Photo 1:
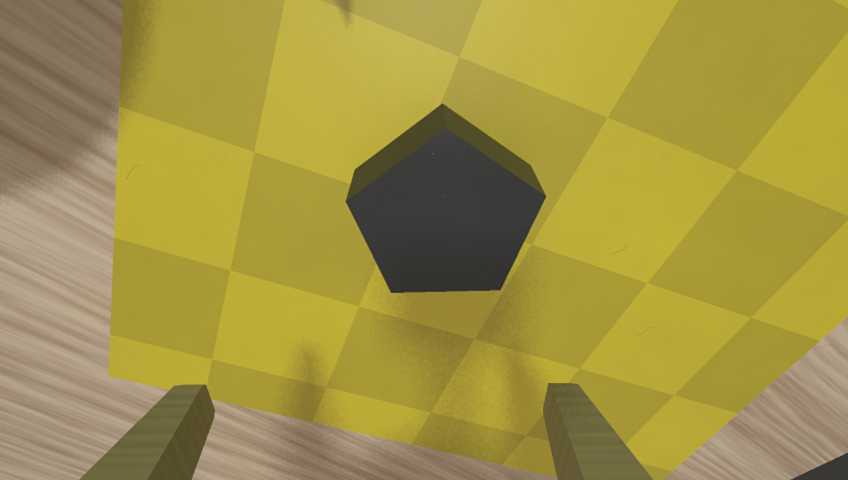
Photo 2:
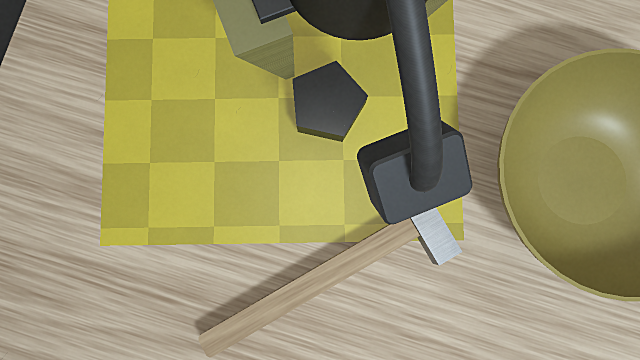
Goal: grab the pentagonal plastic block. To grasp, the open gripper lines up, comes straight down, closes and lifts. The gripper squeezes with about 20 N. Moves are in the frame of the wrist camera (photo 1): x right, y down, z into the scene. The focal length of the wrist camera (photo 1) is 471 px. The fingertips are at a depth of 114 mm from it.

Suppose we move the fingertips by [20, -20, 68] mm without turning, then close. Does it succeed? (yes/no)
no

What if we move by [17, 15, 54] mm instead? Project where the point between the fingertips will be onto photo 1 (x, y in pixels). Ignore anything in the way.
[441, 389]
